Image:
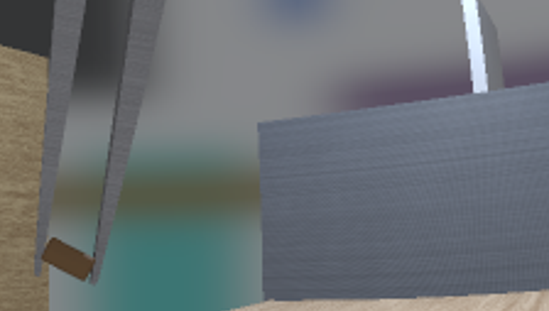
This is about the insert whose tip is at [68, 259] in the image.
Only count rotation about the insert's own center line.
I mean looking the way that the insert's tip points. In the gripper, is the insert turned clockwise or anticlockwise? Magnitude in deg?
anticlockwise, 19 degrees
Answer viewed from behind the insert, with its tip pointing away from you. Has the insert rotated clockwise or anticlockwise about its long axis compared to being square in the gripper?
anticlockwise
